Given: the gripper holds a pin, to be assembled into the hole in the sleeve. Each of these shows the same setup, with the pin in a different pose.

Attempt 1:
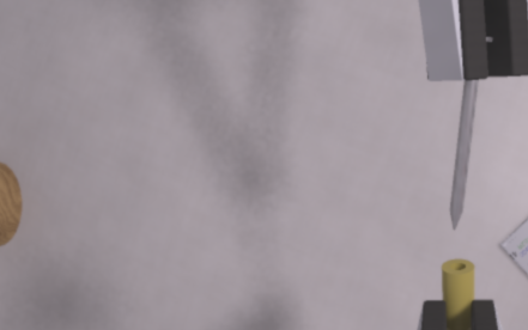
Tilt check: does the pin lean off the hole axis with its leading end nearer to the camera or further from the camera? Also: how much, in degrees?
nearer, 2°

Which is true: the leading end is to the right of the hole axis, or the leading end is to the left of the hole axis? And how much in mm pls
left, 0.9 mm
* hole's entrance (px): [458, 266]

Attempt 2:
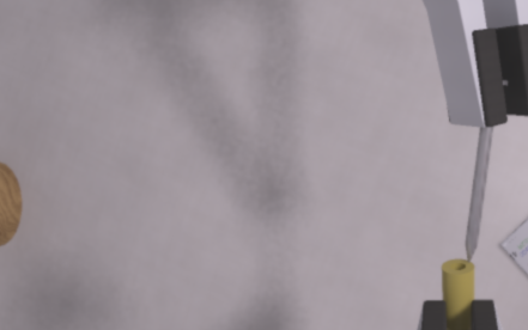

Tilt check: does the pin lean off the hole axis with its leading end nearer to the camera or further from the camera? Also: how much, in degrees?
nearer, 6°

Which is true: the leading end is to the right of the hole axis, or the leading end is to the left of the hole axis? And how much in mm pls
right, 2.8 mm
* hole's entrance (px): [458, 266]

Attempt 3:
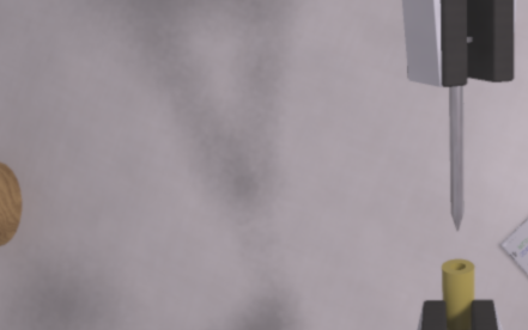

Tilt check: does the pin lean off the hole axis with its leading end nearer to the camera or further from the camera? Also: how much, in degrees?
0°

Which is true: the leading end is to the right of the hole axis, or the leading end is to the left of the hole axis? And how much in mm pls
0.0 mm
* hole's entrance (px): [458, 266]

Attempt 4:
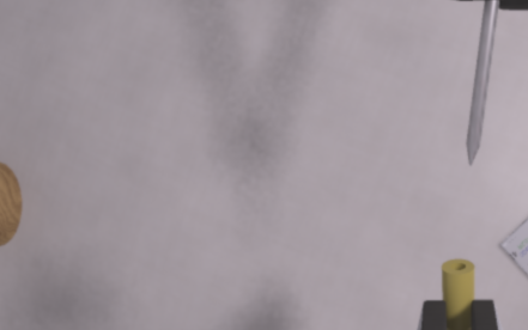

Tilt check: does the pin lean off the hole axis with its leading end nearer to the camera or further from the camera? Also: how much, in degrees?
nearer, 5°

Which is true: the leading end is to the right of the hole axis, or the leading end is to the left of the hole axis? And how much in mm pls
right, 3.2 mm
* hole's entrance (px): [458, 266]

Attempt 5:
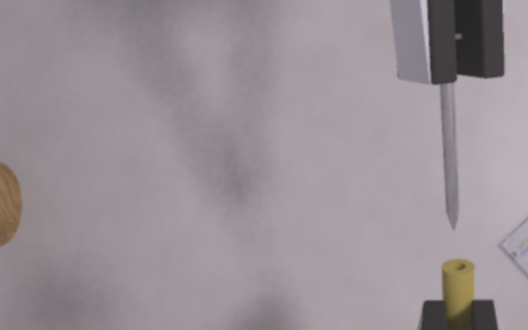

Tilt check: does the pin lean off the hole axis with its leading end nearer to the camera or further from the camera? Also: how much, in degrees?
0°

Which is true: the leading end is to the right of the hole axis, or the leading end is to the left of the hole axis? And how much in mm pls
left, 1.0 mm
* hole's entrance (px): [458, 266]

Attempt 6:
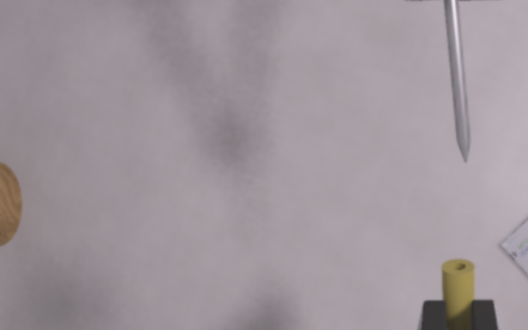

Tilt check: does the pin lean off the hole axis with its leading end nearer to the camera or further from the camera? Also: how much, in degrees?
nearer, 7°

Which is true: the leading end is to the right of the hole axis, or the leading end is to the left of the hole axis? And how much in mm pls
right, 2.1 mm
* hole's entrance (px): [458, 266]
